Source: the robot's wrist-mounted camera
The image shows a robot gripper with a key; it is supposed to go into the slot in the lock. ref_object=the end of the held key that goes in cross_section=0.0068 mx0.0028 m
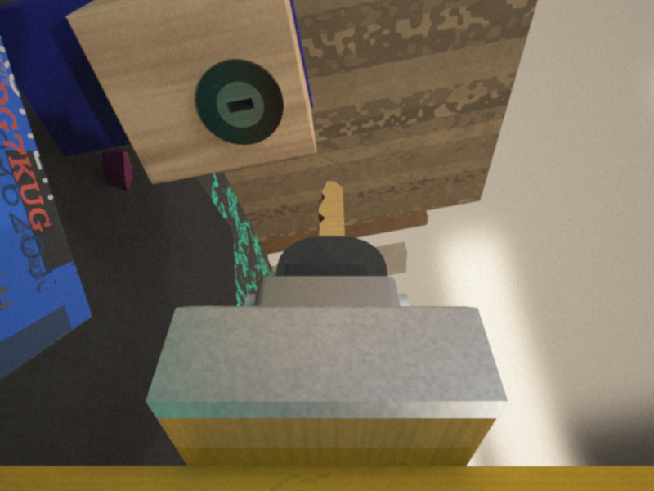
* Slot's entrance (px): [240, 105]
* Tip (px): [330, 185]
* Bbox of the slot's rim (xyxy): [226, 97, 254, 113]
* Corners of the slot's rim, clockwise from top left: [226, 102], [251, 97], [254, 108], [229, 113]
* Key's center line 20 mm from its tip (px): [331, 230]
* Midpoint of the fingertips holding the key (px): [327, 295]
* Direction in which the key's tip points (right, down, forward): [0.00, -0.69, 0.72]
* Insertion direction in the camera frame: [-0.08, -0.64, 0.77]
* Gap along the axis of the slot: 0.78 cm
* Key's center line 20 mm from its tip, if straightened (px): [337, 225]
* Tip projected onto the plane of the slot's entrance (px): [328, 171]
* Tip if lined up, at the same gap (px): [238, 117]

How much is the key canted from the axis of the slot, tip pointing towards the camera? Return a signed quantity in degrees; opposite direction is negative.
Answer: 4

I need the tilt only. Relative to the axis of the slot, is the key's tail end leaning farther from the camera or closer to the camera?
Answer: Farther

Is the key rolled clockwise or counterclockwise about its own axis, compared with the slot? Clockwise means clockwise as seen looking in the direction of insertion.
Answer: Clockwise

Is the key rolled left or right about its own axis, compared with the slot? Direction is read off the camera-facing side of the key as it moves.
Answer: Right

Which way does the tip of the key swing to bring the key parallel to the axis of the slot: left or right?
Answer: Left

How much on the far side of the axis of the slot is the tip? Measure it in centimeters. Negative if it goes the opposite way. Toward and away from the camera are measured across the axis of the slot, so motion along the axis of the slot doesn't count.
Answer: 2.09
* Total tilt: 6°
